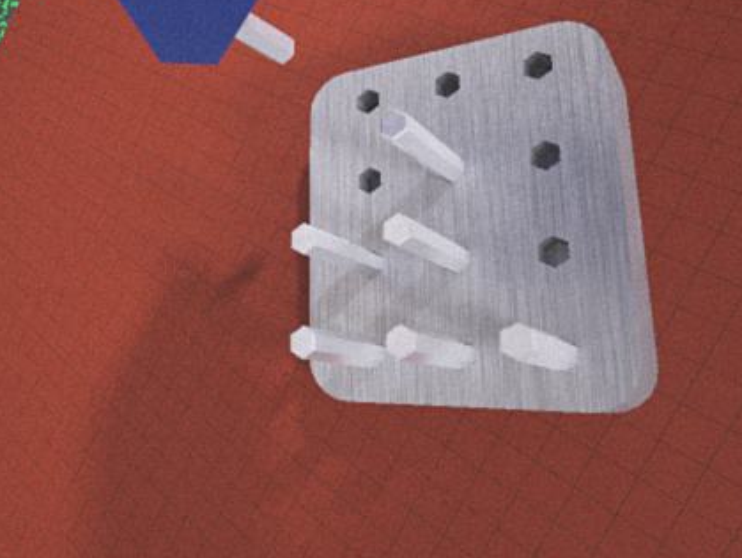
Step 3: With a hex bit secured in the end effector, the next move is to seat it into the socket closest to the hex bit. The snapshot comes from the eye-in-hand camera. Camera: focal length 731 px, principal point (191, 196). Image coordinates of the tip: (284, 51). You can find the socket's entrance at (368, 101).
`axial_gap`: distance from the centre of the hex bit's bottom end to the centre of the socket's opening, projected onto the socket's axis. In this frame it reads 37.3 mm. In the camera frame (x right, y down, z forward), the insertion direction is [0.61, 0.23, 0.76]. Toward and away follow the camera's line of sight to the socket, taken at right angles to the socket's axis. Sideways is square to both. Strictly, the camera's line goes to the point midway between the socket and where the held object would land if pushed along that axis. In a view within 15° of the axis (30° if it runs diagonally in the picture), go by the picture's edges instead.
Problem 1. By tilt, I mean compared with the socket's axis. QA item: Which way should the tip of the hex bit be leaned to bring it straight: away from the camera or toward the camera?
The tip should be leaned 3° away from the camera.
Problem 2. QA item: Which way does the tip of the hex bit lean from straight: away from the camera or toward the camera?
The tip leans 3° toward the camera.
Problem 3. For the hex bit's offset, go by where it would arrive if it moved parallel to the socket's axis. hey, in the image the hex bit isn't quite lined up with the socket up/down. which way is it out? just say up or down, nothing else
down
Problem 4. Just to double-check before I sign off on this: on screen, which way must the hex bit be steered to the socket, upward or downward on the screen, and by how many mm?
Upward, 2 mm
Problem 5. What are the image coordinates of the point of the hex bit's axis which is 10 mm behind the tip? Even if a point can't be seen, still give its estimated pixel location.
(254, 33)
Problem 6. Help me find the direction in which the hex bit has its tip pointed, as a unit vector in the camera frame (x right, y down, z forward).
[0.68, 0.21, 0.71]
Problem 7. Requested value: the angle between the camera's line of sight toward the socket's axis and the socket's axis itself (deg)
32°
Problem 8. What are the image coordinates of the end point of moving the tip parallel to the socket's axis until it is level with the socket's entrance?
(361, 109)
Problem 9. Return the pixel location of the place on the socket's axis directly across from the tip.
(291, 41)
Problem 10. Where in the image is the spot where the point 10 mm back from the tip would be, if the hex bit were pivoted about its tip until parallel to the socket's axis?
(258, 31)
